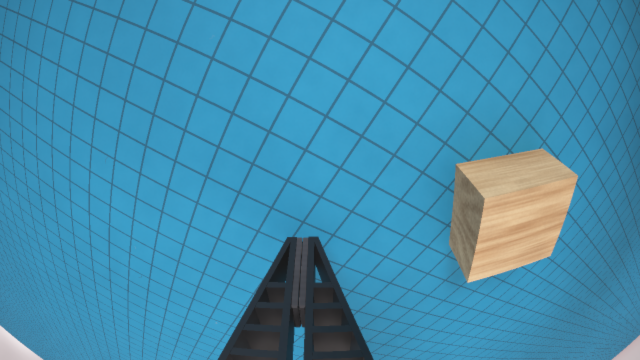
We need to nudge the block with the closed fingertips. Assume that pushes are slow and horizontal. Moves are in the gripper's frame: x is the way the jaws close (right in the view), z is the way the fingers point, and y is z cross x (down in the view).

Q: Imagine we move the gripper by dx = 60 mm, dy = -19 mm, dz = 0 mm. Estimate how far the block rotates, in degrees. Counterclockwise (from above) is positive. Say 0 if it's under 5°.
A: -15

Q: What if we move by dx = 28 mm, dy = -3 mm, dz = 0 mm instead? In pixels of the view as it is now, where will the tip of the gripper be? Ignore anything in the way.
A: (385, 240)
